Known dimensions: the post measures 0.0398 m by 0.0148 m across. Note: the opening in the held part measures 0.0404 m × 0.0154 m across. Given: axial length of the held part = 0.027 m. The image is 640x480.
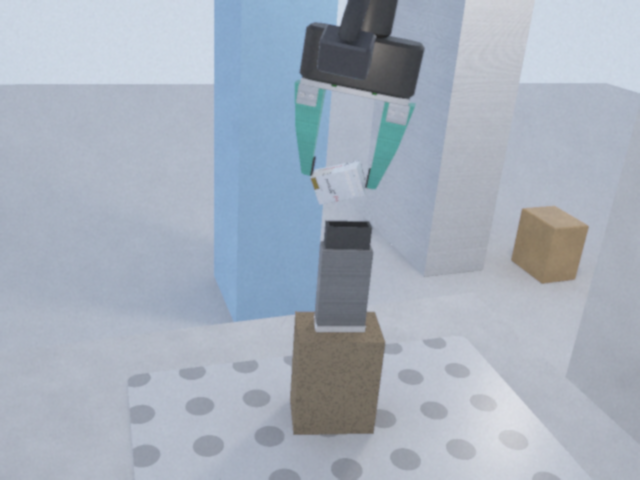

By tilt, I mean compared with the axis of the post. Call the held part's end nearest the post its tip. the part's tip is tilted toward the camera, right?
no
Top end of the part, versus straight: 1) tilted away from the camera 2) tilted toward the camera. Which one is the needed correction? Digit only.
1
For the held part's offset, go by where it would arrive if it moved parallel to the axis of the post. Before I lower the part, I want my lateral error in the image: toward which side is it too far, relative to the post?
The left.
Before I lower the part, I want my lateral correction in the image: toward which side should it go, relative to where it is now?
The right.
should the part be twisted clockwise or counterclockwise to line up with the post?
counterclockwise
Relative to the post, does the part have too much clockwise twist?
Yes.
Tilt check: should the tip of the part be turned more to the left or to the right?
left
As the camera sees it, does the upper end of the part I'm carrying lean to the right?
No
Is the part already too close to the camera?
No
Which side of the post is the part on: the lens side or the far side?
the far side
